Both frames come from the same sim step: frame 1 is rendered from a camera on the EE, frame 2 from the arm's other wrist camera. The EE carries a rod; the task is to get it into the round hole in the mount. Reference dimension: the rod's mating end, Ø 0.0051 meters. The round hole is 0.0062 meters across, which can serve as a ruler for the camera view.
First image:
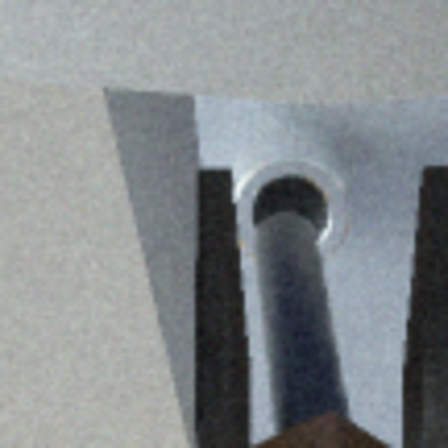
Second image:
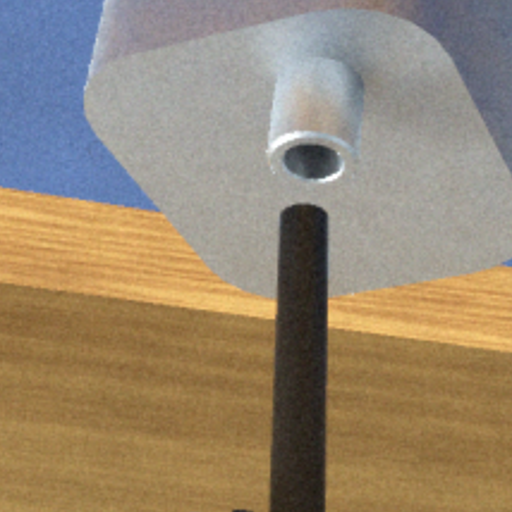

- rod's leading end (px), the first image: [285, 243]
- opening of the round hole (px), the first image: [290, 215]
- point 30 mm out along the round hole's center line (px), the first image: [285, 347]
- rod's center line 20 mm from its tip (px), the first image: [298, 331]
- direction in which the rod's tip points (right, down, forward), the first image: [-0.04, -0.45, 0.89]
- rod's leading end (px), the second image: [304, 218]
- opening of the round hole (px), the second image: [312, 163]
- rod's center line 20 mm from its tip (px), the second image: [300, 389]
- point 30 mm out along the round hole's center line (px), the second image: [287, 416]
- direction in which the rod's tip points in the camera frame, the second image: [-0.02, -0.80, 0.61]
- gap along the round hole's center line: 7 mm
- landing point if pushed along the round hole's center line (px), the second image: [309, 163]
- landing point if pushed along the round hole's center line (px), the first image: [286, 215]
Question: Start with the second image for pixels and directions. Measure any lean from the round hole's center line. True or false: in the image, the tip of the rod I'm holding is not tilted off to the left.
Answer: False
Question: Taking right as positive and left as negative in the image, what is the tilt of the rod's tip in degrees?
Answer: -4°
